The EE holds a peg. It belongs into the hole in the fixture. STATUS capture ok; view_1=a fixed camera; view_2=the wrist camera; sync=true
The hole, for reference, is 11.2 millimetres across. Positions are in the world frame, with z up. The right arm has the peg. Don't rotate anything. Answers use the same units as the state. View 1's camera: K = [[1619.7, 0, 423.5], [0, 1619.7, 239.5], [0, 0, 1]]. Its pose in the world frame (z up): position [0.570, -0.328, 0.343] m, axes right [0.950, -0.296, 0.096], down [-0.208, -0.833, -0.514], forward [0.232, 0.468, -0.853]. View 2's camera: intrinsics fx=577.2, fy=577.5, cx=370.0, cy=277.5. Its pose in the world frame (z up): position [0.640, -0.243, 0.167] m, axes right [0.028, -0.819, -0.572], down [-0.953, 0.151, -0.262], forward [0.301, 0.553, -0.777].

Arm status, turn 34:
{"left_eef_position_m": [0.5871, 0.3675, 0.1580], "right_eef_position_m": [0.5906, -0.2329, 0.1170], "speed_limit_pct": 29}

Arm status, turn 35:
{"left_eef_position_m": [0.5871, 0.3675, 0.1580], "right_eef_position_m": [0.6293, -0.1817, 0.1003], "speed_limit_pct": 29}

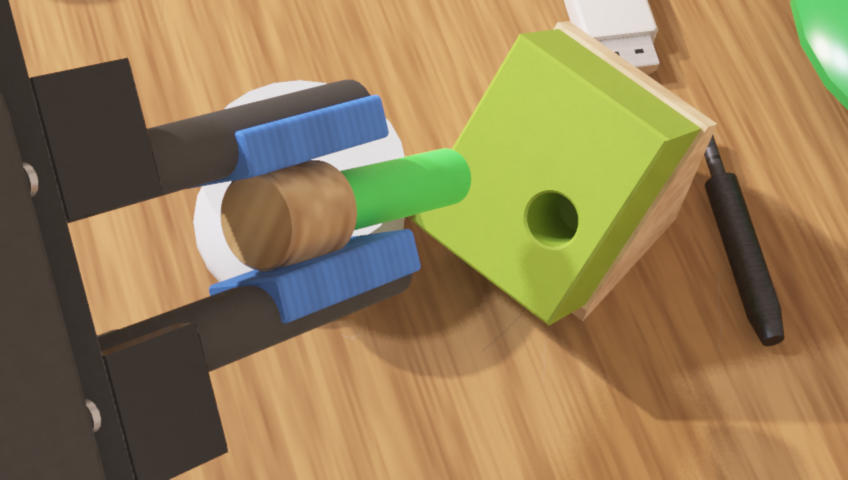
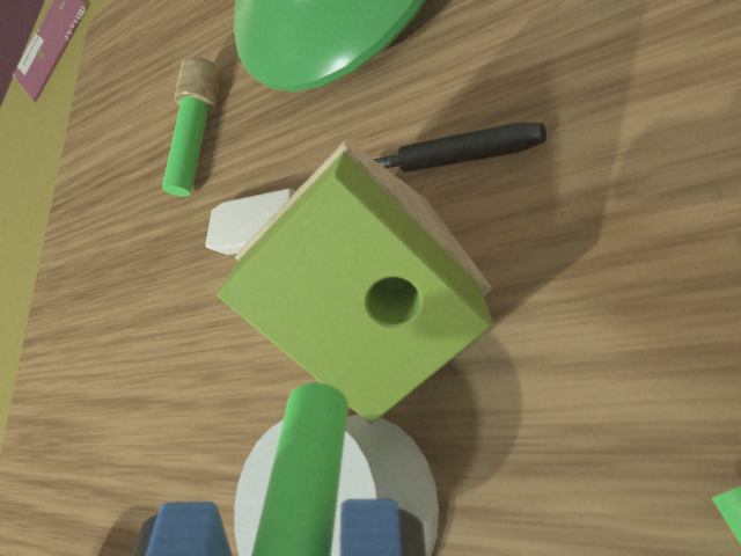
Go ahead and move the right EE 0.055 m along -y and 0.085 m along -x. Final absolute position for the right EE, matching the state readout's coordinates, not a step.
[0.5443, -0.2367, 0.1003]
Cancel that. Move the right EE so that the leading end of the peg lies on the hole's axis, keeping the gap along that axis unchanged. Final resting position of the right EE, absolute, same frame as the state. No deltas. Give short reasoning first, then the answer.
Now at [0.6293, -0.1817, 0.1003]
Move by [0.0074, -0.0147, -0.0022]
x: 0.6293 + 0.0074 = 0.6367
y: -0.1817 - 0.0147 = -0.1964
z: 0.1003 - 0.0022 = 0.0981
Answer: [0.6367, -0.1964, 0.0981]
